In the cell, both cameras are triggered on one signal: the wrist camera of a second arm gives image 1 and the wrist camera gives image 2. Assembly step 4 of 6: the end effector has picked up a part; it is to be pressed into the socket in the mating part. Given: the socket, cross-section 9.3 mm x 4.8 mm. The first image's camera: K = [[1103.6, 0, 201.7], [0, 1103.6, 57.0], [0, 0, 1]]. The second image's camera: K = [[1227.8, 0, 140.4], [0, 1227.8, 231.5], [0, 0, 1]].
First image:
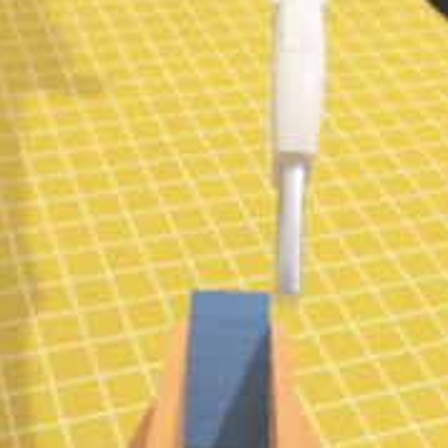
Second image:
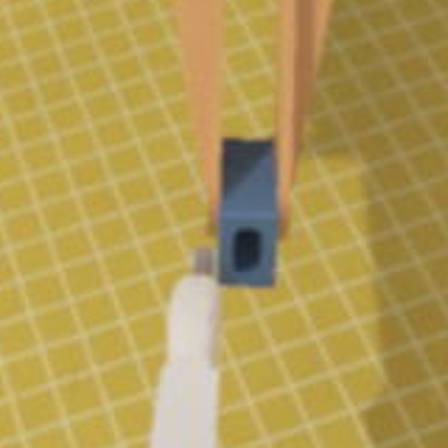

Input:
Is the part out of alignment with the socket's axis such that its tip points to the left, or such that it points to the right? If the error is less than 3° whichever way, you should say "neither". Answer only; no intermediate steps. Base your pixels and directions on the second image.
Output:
neither
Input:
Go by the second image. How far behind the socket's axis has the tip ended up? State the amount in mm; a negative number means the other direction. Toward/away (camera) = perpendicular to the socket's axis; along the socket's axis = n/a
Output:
1.8
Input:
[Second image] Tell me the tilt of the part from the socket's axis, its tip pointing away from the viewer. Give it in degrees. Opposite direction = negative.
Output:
5
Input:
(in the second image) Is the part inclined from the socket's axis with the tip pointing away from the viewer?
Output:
Yes
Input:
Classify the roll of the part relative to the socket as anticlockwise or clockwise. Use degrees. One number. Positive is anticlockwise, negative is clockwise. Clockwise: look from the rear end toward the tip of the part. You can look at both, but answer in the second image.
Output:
0
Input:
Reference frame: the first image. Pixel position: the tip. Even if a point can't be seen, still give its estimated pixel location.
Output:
(286, 300)
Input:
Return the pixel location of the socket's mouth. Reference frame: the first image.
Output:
(230, 308)
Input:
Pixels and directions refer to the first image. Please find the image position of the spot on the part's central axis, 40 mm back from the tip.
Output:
(296, 42)
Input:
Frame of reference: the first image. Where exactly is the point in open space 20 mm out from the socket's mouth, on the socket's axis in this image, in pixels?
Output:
(234, 174)
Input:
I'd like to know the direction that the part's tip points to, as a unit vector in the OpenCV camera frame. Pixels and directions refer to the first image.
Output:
[-0.07, 0.89, -0.45]
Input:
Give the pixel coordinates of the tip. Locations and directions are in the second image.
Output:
(203, 267)
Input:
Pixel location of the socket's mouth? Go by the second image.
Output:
(247, 252)
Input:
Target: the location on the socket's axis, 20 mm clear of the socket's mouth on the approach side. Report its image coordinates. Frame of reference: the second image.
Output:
(249, 314)
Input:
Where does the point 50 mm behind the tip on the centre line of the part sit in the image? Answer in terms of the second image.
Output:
(187, 422)
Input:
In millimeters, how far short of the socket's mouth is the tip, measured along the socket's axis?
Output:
2.1 mm
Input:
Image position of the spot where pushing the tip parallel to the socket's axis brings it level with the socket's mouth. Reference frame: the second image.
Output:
(203, 261)
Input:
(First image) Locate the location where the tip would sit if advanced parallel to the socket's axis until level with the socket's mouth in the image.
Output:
(286, 315)
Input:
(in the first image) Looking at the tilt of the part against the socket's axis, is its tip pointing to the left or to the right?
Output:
Left
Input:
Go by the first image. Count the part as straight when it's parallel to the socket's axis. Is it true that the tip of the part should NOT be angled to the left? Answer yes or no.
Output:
yes
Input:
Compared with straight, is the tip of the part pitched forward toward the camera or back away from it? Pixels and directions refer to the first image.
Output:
The tip is pitched back away from the camera.
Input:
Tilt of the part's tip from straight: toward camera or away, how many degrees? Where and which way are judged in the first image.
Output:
Away, 5°
